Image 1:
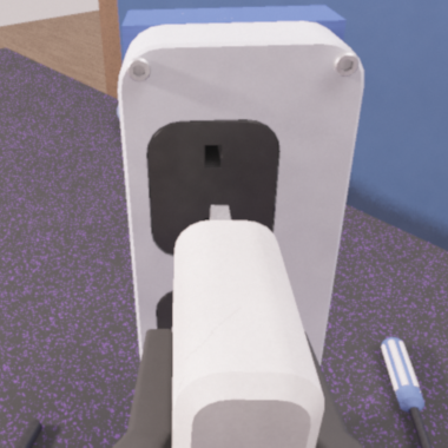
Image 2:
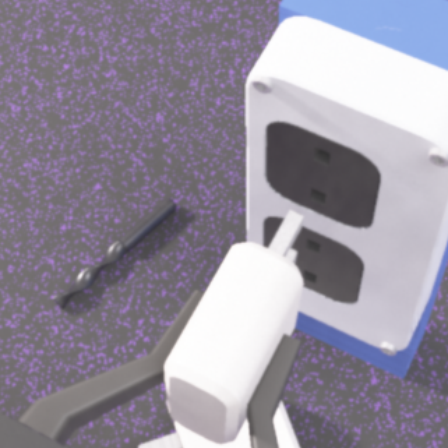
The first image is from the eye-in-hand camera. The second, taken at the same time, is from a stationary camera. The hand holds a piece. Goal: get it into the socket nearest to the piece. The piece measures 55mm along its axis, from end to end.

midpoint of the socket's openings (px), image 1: [212, 193]
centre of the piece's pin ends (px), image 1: [215, 253]
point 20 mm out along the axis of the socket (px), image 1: [218, 239]
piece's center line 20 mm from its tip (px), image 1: [222, 313]
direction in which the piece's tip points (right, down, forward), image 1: [0.00, -0.46, 0.89]
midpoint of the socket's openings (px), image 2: [319, 177]
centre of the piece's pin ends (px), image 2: [293, 235]
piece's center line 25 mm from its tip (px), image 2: [252, 311]
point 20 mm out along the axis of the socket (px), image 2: [288, 235]
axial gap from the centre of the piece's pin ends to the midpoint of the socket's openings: 16 mm
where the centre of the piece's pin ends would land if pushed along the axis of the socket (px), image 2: [317, 190]
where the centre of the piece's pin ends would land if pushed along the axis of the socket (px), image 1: [211, 217]
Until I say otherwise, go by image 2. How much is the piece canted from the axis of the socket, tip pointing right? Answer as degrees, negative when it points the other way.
0
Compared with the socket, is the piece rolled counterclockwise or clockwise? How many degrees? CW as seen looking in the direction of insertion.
3 deg clockwise
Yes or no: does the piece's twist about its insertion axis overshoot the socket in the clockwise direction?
Yes
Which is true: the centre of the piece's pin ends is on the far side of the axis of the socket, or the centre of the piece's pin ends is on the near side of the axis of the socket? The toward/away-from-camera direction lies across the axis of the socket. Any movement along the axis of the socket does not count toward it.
far side
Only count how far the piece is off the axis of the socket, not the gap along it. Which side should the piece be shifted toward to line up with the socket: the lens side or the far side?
the lens side
